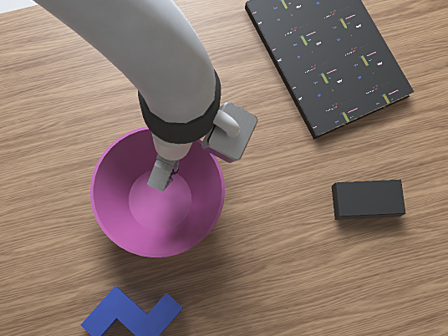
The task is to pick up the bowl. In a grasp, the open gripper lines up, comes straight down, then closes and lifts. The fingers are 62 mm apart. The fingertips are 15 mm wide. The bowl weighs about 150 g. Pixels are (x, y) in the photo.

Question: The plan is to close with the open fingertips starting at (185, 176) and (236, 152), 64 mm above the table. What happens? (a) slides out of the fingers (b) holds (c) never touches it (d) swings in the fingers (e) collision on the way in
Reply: c
